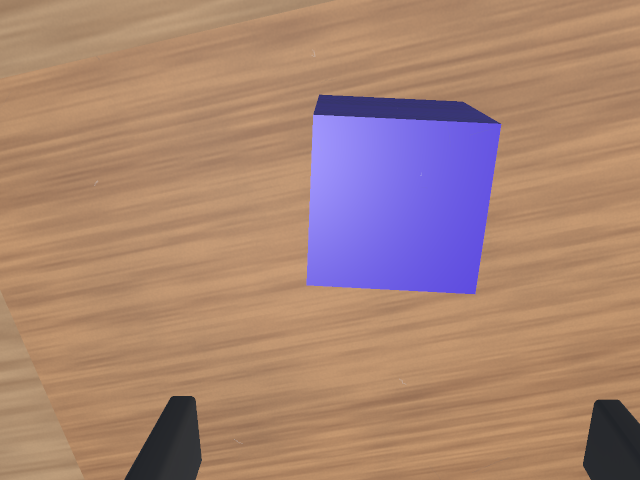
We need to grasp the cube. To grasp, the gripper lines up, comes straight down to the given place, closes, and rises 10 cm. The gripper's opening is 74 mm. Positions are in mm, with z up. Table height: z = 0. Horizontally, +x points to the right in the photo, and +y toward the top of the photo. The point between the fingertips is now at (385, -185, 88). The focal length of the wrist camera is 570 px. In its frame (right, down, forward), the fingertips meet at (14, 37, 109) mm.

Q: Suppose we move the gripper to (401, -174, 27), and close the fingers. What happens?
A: It's held firmly, and lifts cleanly.

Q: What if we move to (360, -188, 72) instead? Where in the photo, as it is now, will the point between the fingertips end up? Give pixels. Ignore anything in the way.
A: (269, 394)

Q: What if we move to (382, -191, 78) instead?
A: (371, 426)
